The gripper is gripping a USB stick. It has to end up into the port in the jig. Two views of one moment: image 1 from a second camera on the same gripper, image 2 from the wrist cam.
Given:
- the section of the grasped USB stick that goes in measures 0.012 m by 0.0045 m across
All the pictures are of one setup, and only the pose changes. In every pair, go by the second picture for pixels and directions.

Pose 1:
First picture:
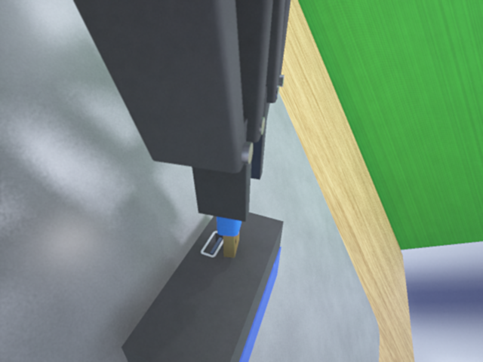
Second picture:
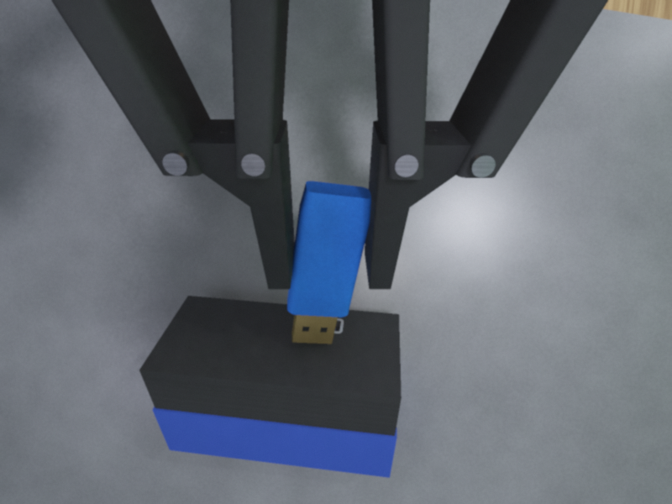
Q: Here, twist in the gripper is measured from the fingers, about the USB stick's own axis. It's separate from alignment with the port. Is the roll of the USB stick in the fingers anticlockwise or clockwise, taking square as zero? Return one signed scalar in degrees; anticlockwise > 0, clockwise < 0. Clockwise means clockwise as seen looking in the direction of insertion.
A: +6
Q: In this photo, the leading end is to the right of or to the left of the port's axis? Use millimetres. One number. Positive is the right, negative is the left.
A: -3
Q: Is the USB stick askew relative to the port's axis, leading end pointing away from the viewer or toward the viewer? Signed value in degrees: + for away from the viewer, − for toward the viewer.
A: -3
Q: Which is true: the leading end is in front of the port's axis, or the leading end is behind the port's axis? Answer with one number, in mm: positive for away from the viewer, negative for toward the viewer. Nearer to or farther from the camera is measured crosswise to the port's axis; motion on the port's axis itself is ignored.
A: -8
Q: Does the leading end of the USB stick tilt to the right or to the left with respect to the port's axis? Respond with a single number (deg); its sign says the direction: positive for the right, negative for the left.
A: -9

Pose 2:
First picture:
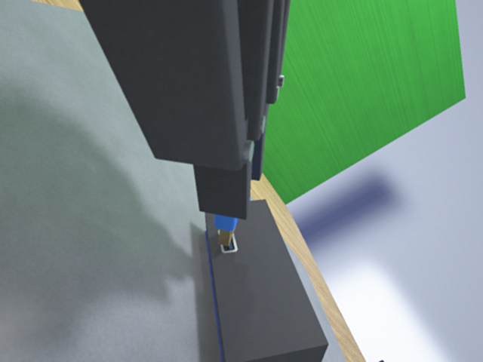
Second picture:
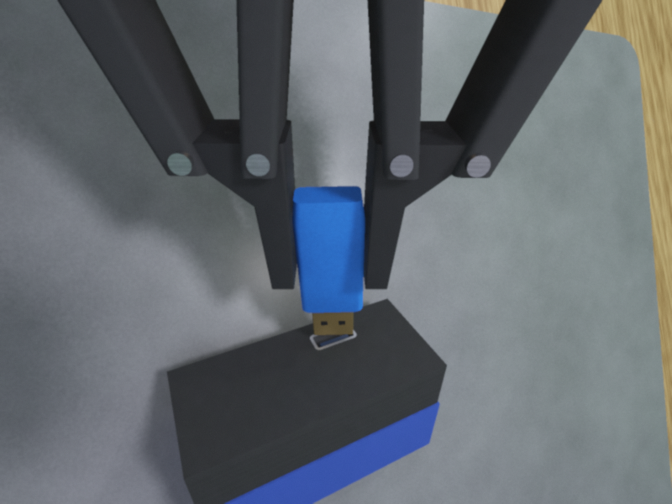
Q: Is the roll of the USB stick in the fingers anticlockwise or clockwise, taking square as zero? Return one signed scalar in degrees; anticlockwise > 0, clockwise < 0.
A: 0
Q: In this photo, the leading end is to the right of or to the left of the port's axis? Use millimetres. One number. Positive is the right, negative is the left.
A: 0
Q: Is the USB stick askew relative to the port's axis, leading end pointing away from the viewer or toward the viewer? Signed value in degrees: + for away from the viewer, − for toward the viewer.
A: +5
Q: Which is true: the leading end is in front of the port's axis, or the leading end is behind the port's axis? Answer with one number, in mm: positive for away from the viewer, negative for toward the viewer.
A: 0
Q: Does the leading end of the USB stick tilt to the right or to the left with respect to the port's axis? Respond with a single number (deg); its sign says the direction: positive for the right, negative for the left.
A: +2

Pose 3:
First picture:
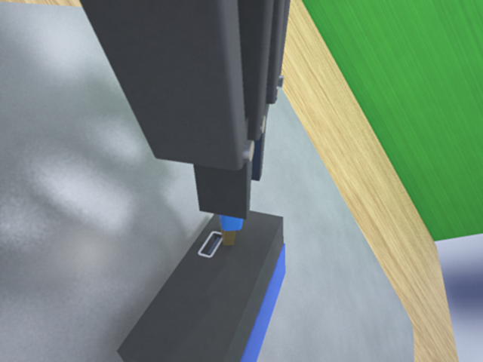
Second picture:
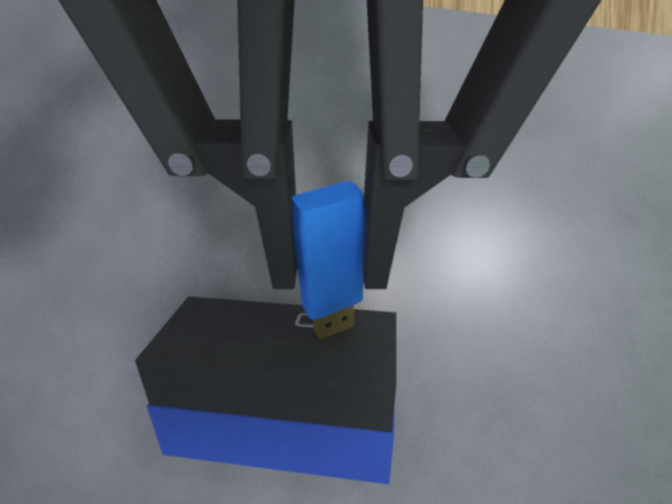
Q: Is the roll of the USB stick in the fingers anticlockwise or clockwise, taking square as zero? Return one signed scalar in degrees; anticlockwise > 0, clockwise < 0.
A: +25
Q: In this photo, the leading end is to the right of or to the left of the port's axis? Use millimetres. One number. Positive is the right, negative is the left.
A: +5
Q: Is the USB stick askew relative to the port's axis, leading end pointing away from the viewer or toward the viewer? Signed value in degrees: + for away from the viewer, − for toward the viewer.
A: +12
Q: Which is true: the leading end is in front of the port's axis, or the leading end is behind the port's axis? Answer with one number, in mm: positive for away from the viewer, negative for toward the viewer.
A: -5
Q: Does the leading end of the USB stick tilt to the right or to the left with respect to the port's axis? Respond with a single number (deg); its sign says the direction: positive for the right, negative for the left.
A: +2

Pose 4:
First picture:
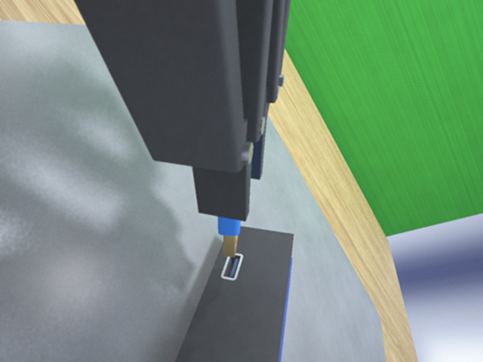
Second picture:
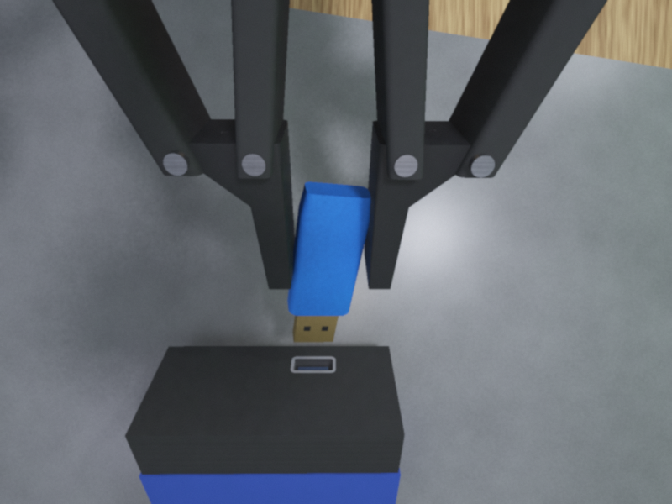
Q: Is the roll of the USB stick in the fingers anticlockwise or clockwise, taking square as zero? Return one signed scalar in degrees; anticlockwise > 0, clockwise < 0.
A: +9
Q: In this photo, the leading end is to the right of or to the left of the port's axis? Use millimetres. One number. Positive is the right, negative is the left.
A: 0
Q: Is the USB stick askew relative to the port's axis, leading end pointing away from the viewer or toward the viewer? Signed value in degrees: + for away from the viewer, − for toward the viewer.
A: +1
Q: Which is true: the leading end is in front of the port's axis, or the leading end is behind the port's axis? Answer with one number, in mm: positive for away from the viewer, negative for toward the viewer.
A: 0
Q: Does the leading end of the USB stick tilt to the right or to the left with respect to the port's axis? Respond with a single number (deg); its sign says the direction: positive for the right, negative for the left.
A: -8
